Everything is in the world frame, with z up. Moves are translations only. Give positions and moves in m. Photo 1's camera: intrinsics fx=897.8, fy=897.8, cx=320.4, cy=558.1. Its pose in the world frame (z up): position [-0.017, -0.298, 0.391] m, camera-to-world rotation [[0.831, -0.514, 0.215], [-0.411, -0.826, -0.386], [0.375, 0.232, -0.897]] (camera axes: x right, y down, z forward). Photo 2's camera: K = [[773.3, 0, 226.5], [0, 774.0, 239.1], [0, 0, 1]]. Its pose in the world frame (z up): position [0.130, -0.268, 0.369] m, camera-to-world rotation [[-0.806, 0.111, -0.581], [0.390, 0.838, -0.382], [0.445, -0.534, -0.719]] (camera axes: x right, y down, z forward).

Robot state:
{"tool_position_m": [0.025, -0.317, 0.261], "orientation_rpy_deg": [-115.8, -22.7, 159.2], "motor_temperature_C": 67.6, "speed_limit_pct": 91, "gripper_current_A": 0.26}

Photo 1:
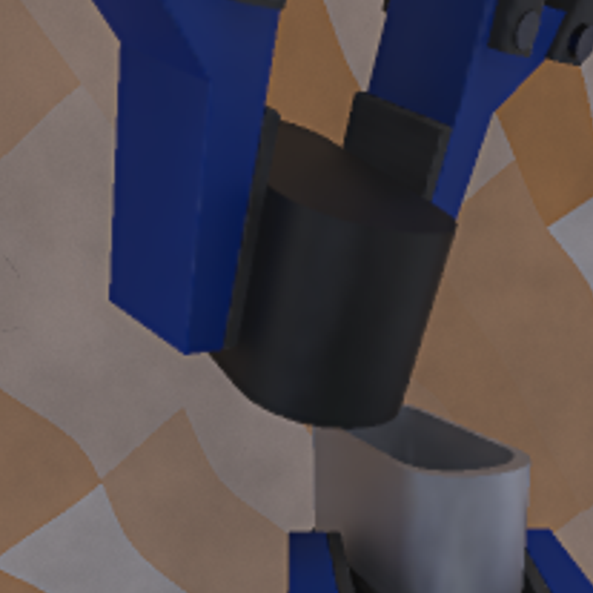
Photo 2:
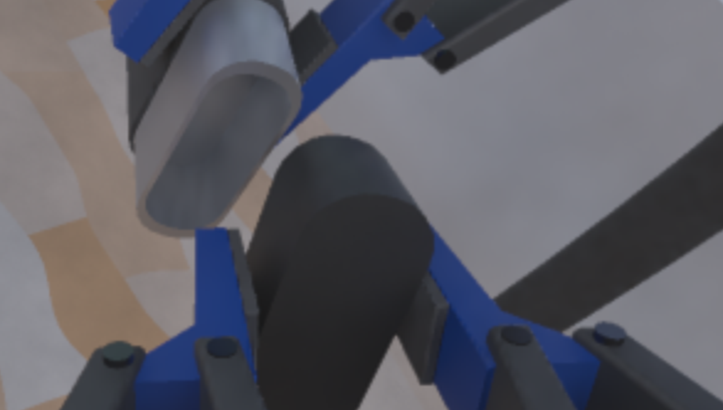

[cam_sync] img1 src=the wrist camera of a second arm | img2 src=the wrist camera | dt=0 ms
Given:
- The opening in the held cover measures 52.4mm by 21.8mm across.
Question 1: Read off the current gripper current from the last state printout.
0.26 A

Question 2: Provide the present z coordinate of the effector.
0.261 m

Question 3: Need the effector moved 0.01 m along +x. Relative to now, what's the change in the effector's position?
[0.010, 0.000, 0.000]
